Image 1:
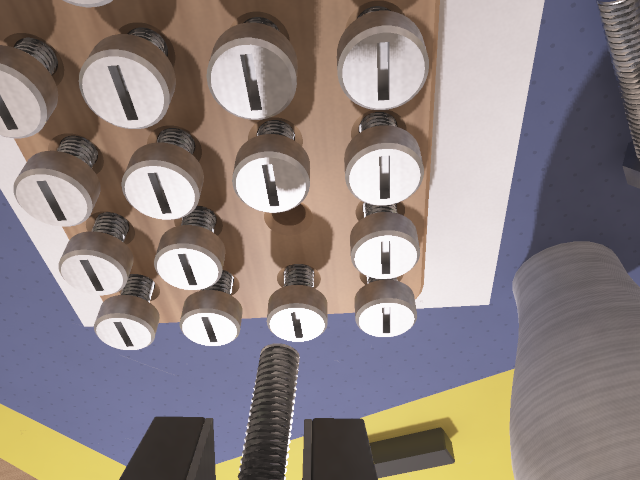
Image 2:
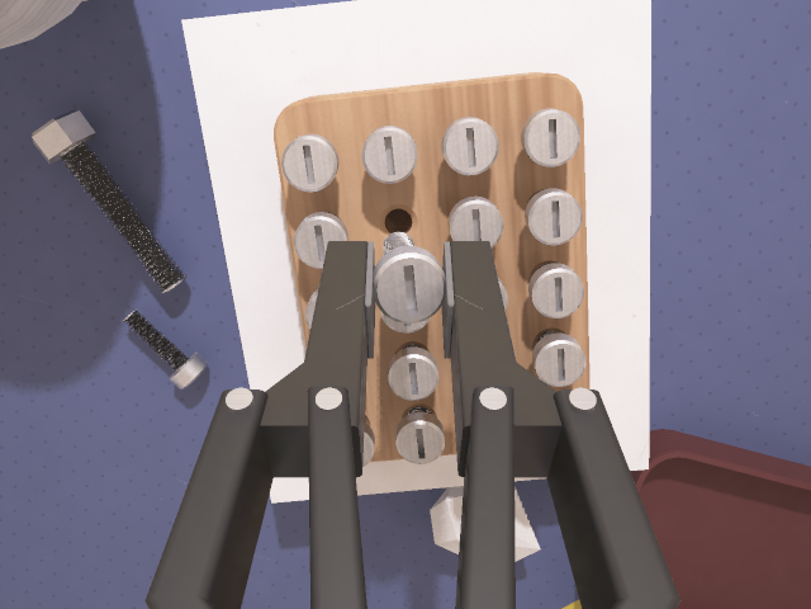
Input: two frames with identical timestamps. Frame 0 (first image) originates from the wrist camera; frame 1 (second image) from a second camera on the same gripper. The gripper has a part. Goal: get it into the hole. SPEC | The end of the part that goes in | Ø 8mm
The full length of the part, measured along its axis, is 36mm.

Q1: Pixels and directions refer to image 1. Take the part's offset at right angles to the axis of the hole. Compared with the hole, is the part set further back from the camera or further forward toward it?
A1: Further back

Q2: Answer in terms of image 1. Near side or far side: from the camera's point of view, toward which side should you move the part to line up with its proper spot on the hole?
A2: Near side

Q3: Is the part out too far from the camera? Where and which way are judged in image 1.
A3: Yes

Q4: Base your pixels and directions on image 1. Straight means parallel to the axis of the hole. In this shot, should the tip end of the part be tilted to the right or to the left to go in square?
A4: It should be tilted to the left.

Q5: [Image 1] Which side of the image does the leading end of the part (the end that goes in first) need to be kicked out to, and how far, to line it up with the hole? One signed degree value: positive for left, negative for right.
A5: 4°
